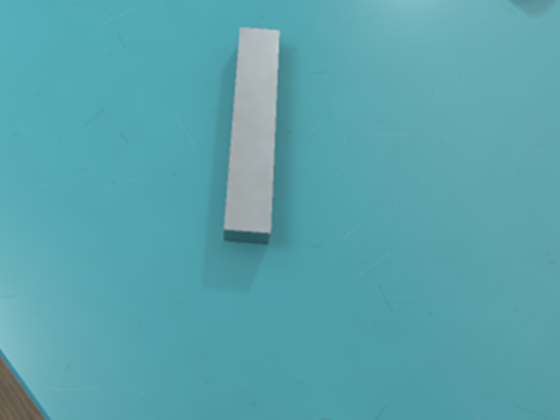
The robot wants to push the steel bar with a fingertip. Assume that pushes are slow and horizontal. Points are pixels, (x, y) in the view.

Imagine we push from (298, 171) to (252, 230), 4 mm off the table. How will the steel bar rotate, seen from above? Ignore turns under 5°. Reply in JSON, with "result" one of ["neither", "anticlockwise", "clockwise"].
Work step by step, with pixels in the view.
In the view, it goes mostly down.
The center of mass is at (253, 128).
The push's line passes right of the center of mass.
Pushing down, right of the center of mass, turns it clockwise.
Answer: {"result": "clockwise"}
